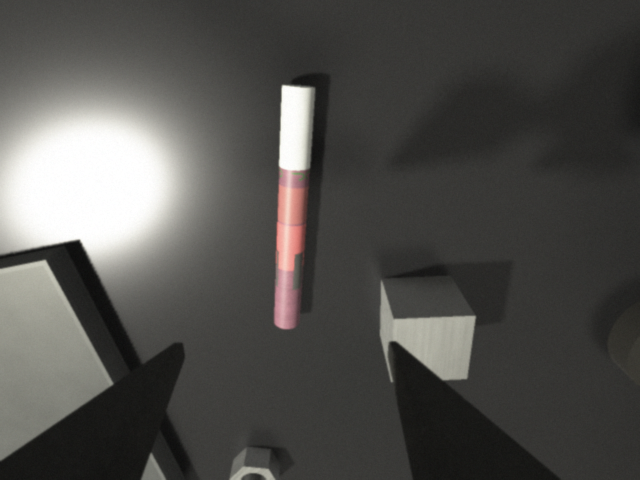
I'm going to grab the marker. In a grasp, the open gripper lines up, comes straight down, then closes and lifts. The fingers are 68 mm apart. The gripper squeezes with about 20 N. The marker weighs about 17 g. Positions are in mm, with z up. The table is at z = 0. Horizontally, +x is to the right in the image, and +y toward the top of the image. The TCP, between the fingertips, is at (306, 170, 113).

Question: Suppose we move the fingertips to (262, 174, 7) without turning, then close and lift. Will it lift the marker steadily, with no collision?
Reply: No

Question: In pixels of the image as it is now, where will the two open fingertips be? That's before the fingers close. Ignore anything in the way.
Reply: (161, 221) and (281, 221)

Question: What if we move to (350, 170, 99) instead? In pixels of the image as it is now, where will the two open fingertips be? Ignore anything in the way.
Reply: (317, 323) and (502, 322)

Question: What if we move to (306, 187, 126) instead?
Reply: (162, 332) and (399, 331)

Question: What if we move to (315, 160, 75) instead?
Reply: (235, 310) and (394, 310)
